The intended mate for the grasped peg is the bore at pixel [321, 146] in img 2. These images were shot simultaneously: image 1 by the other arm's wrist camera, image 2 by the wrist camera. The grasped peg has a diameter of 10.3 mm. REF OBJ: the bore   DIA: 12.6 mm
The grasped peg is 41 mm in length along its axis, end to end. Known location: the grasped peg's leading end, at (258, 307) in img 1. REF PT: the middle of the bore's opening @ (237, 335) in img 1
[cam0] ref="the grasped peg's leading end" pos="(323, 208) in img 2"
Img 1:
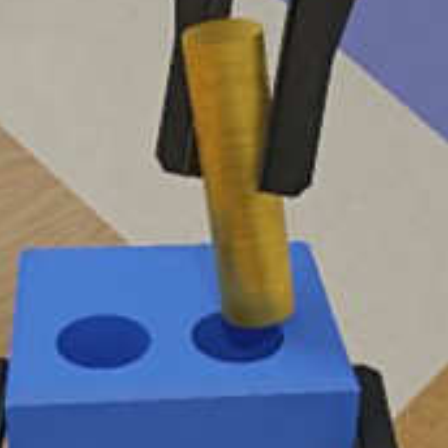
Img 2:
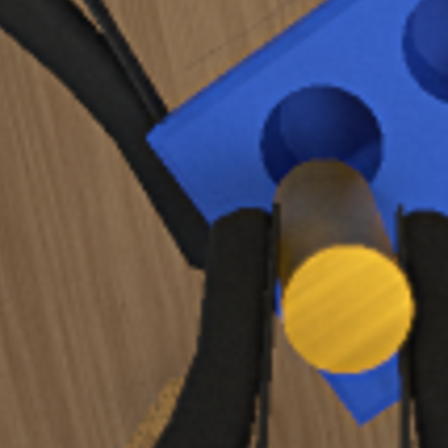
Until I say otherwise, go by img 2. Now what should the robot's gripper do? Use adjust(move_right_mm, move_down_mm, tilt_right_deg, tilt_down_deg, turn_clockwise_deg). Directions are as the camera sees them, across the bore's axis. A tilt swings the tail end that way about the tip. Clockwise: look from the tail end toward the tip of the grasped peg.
adjust(-0.2, -6.3, -9, 2, 0)
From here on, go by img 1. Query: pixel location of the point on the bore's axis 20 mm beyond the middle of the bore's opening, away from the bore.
(243, 206)
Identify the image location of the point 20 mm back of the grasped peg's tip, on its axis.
(241, 179)
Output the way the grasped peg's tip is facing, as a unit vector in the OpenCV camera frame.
[0.12, 0.91, 0.39]
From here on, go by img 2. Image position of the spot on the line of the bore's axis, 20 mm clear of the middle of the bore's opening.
(297, 191)
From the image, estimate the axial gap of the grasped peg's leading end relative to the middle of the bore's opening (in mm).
0.9 mm
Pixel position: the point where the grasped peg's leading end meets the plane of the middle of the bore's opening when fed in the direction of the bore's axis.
(324, 206)
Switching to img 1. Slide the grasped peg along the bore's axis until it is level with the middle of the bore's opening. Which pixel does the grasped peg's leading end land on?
(258, 313)
